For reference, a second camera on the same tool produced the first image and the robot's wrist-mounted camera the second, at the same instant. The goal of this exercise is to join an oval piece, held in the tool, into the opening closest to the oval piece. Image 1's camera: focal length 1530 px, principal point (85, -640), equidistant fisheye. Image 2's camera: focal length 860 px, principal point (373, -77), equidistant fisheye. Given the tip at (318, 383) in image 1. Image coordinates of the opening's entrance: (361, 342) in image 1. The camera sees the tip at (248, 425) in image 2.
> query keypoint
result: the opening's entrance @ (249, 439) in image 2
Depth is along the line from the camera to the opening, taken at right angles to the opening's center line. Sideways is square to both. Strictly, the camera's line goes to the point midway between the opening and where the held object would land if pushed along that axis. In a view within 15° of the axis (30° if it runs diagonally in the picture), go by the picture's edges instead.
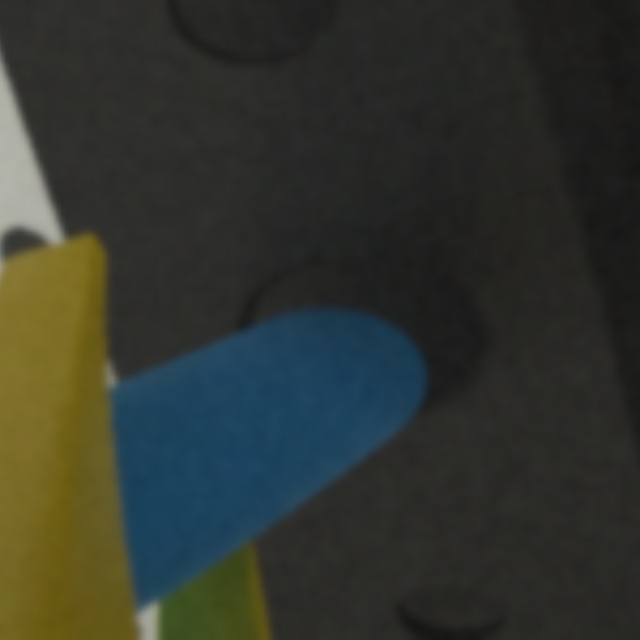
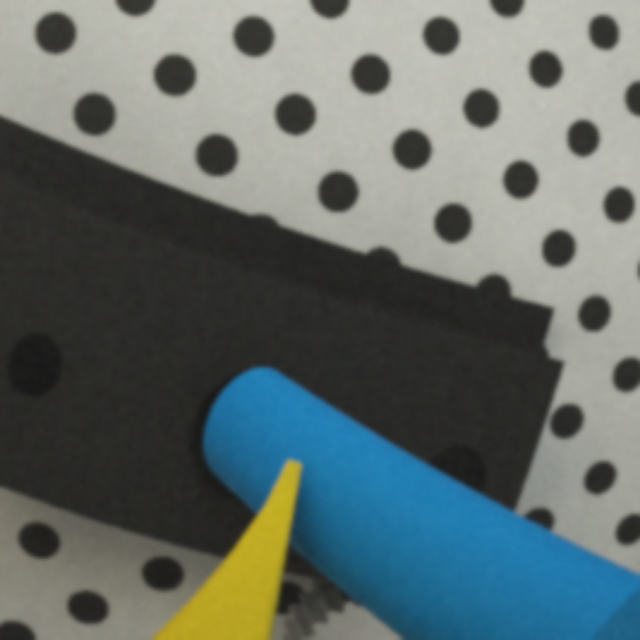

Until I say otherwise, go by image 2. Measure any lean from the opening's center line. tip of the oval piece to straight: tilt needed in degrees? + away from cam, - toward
+15°
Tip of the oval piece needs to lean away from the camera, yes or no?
Yes
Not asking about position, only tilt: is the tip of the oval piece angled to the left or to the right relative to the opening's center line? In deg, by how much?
Left, 15 degrees
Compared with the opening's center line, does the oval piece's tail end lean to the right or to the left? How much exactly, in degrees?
Right, 15 degrees
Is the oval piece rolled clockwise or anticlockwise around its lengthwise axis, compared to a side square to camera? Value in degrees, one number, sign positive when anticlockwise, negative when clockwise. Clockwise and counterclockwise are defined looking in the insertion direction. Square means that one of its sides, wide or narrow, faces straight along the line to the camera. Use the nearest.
+25
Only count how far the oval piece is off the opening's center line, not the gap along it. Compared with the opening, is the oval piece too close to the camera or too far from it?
Too close
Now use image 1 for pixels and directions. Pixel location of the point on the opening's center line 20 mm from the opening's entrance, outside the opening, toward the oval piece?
(301, 447)
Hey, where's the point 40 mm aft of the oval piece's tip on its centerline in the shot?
(144, 479)
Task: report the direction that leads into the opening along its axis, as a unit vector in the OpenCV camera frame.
[0.43, 0.03, 0.90]
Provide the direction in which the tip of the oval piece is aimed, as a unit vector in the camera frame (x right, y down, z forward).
[0.49, 0.37, 0.79]
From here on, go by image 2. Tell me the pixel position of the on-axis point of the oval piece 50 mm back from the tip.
(415, 550)
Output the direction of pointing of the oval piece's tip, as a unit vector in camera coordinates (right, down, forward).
[-0.56, 0.12, 0.82]
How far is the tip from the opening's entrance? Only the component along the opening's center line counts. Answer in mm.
4.7 mm
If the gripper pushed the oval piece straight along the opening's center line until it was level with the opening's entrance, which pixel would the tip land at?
(245, 418)
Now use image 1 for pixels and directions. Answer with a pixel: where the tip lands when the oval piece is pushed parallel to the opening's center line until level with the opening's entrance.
(332, 359)
